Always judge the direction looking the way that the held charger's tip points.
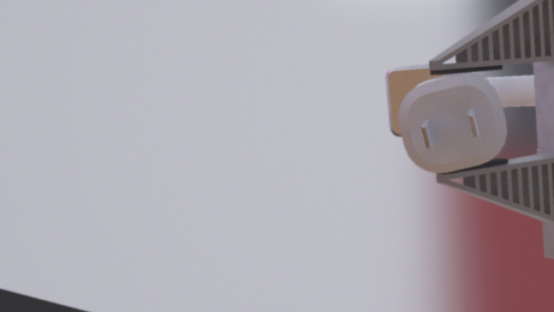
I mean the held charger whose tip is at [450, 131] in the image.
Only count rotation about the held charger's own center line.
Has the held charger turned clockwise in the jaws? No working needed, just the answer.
Yes
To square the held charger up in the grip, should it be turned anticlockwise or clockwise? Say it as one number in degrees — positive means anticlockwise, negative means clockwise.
11
